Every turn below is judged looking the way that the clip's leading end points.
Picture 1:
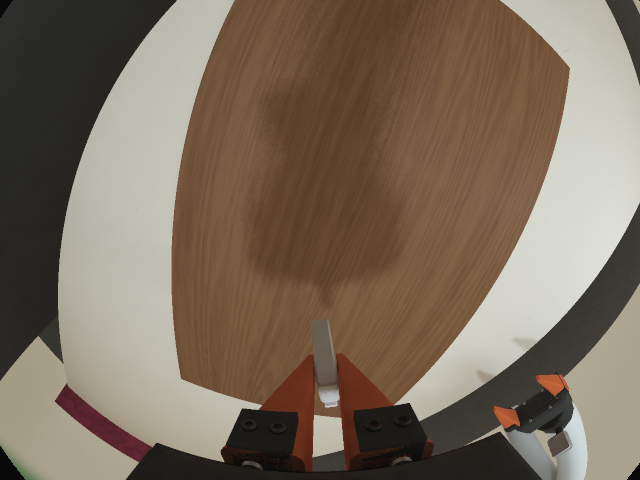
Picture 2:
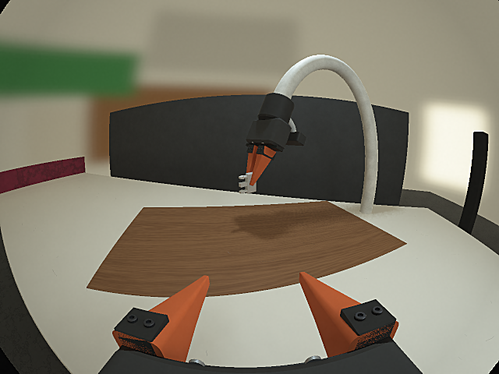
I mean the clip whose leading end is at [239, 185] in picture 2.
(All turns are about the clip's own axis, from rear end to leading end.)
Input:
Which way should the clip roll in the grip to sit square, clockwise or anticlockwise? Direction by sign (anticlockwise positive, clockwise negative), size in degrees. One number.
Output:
-5
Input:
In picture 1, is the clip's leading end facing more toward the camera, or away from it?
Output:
away
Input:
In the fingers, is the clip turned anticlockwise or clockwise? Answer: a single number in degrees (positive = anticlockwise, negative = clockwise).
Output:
5
